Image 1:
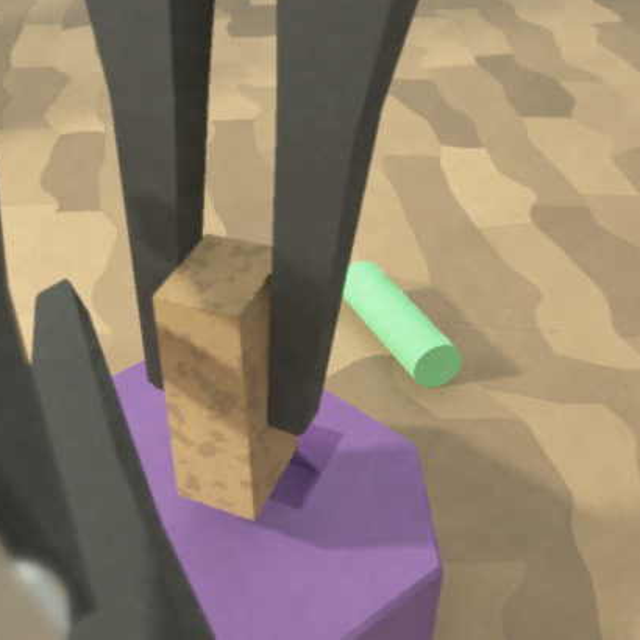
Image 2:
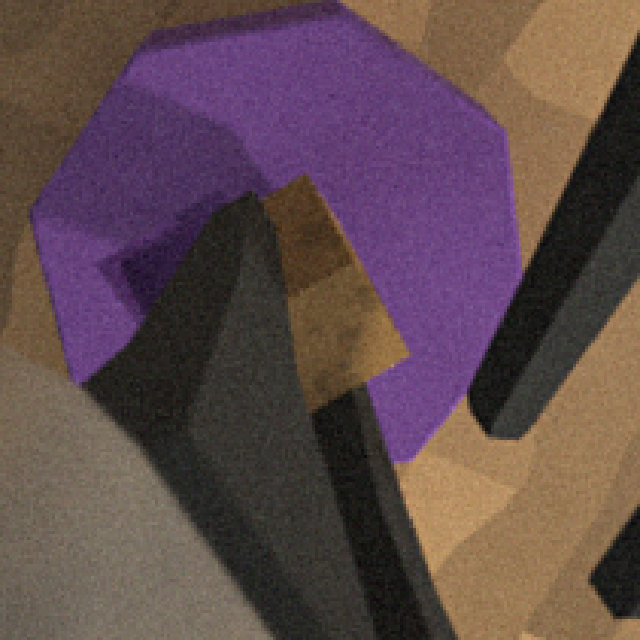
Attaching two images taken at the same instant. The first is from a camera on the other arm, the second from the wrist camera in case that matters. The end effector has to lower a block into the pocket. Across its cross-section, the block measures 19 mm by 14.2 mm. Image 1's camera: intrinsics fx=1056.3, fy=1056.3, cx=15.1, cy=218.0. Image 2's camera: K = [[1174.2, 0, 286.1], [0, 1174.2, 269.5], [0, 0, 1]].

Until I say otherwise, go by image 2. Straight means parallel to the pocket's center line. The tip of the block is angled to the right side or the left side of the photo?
It is angled to the left side.
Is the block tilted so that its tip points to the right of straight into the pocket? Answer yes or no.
no
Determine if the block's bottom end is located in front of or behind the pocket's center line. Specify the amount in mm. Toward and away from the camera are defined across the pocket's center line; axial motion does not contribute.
10.0 mm in front
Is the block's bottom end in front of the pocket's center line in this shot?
yes
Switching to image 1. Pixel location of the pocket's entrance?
(274, 454)
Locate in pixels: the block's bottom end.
(238, 471)
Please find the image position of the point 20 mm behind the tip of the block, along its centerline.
(230, 384)
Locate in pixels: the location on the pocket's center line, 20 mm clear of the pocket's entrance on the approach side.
(279, 369)
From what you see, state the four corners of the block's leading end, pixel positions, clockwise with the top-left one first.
(223, 426), (297, 447), (254, 521), (177, 495)
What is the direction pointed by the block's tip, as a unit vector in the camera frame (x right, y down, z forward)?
[0.17, 0.85, 0.50]
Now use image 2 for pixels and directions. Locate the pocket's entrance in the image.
(189, 274)
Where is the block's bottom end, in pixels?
(277, 242)
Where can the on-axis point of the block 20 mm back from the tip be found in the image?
(292, 285)
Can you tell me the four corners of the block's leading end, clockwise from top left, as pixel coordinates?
(199, 237), (306, 171), (353, 247), (248, 310)
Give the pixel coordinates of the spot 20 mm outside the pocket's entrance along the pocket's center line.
(178, 319)
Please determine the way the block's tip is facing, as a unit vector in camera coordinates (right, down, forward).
[-0.11, -0.32, 0.94]
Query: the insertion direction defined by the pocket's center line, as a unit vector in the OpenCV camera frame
[0.00, -0.32, 0.95]
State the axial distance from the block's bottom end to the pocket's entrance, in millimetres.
8.1
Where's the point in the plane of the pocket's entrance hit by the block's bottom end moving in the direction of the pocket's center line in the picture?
(277, 227)
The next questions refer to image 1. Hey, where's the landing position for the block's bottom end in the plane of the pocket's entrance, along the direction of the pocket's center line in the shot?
(236, 505)
